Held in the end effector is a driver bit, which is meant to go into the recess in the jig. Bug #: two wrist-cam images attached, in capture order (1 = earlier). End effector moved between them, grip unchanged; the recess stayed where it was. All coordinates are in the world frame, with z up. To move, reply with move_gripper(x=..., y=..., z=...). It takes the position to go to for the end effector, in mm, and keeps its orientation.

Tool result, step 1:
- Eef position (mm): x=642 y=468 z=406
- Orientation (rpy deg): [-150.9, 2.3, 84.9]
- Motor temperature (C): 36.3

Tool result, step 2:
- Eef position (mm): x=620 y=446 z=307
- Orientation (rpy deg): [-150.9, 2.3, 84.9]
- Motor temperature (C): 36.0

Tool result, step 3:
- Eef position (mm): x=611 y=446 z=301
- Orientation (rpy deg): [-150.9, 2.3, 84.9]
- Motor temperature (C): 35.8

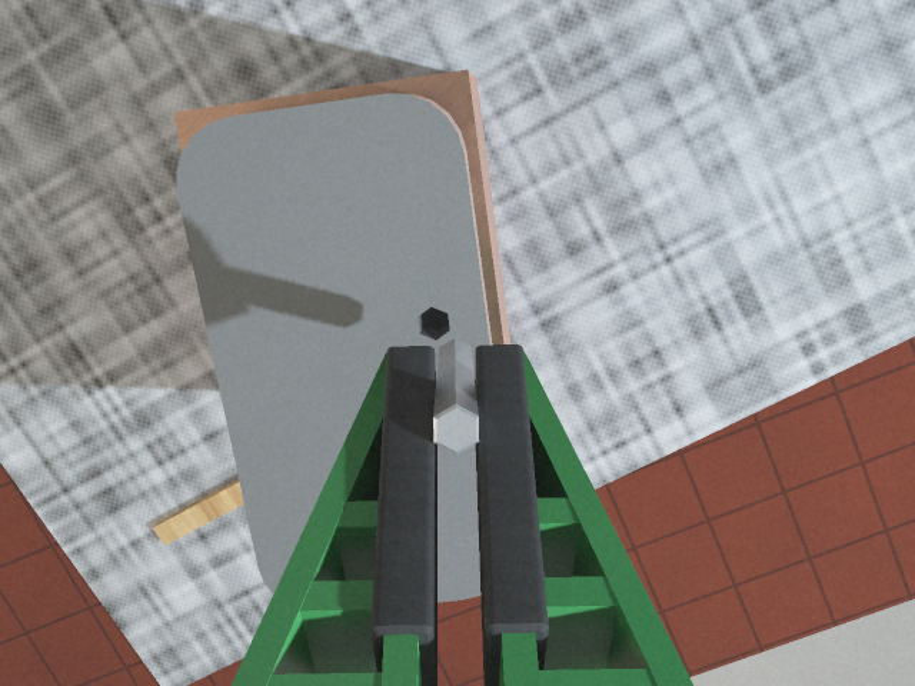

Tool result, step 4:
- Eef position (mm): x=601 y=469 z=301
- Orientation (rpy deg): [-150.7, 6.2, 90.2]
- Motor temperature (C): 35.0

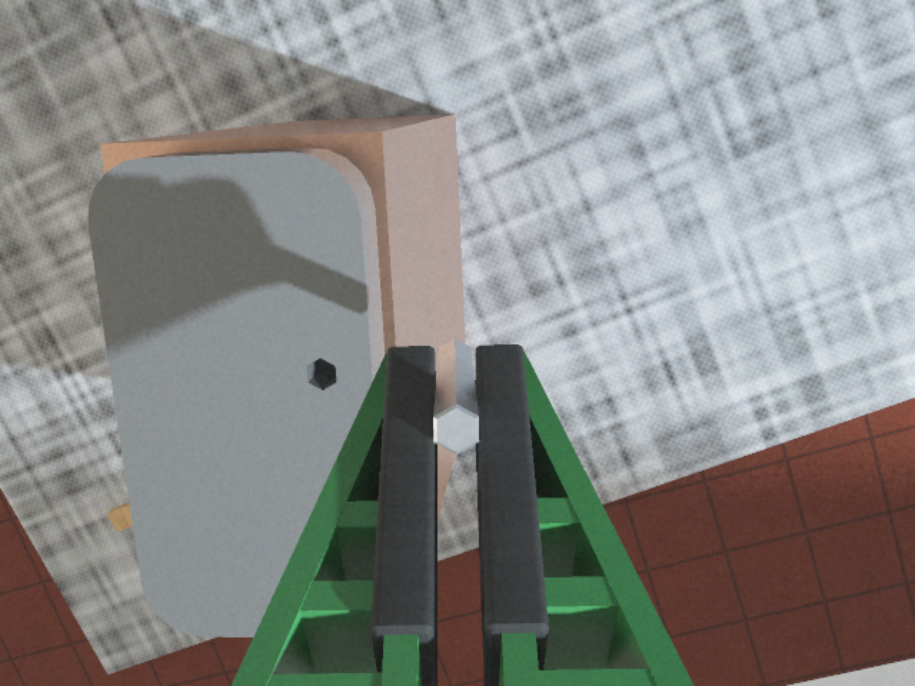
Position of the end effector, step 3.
x=611 y=446 z=301
